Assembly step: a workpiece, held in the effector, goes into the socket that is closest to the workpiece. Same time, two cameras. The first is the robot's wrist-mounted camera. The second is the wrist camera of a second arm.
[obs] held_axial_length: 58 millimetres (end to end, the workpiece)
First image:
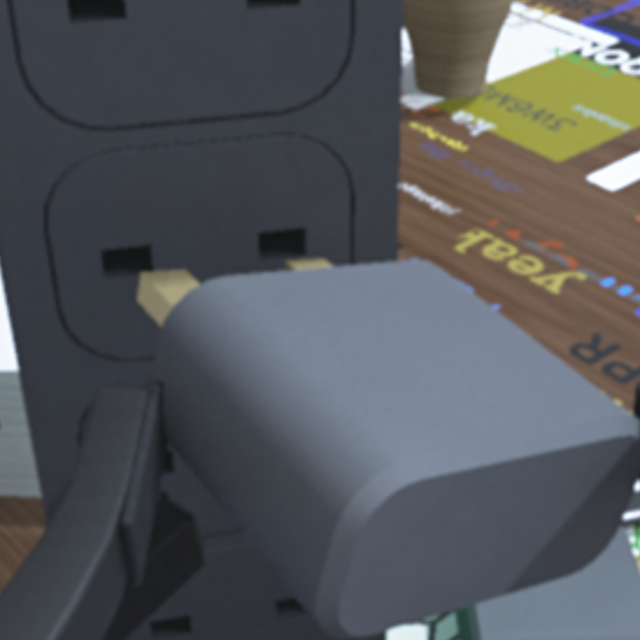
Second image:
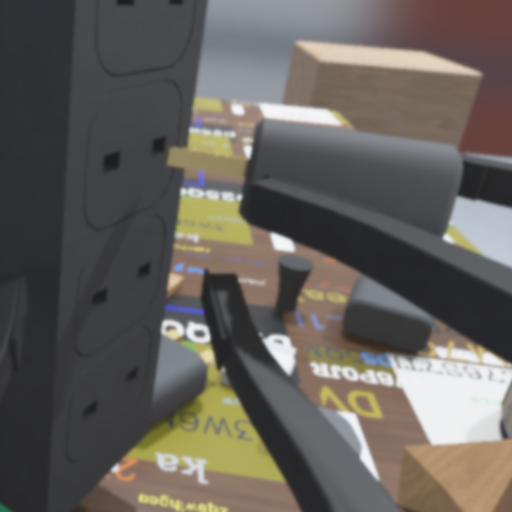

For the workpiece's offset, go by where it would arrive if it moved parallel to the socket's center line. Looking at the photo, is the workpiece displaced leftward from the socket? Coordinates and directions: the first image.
No
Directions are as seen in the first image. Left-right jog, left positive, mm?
2.7 mm
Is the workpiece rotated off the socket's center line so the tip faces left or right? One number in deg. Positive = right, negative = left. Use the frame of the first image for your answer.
-20
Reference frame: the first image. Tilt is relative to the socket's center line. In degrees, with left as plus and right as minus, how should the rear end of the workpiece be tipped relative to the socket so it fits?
+20°
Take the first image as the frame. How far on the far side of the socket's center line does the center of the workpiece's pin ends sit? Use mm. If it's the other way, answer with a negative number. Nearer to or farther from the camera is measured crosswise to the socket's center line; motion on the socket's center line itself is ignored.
-0.9
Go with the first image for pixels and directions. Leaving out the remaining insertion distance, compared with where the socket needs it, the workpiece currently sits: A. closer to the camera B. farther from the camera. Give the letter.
A
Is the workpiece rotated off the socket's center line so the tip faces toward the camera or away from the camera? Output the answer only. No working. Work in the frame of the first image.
Toward
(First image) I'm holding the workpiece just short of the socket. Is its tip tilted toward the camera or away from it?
Toward the camera.
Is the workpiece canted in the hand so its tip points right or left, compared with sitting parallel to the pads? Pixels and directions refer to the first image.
Left
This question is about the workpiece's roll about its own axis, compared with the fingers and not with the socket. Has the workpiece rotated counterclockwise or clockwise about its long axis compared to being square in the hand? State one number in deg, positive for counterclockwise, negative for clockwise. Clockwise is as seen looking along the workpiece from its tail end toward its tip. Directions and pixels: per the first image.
-15
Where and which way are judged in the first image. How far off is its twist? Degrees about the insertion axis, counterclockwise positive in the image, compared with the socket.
-14
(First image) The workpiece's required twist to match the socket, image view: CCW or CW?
CCW
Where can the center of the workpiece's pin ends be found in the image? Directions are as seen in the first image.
(232, 276)
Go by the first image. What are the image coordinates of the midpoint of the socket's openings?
(205, 252)
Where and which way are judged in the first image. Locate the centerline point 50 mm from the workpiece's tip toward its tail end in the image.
(456, 488)
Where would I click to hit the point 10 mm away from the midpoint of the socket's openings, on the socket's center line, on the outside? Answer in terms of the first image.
(215, 290)
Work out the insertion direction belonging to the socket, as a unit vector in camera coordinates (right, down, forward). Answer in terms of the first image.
[-0.22, -0.56, 0.80]
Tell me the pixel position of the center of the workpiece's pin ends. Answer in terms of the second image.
(173, 155)
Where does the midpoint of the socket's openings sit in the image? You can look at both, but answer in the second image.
(136, 154)
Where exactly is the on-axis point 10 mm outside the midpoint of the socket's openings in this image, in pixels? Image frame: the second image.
(171, 163)
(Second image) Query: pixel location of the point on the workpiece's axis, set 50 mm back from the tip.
(389, 190)
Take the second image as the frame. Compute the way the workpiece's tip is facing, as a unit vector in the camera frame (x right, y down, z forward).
[-0.96, -0.19, 0.21]
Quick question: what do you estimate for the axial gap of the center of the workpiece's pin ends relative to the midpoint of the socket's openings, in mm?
9.2 mm
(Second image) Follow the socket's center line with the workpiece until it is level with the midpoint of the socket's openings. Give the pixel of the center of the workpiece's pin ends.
(142, 147)
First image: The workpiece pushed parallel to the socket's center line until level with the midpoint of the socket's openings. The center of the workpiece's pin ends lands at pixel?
(223, 242)
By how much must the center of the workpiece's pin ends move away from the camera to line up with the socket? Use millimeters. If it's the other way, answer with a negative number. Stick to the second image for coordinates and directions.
-2.0
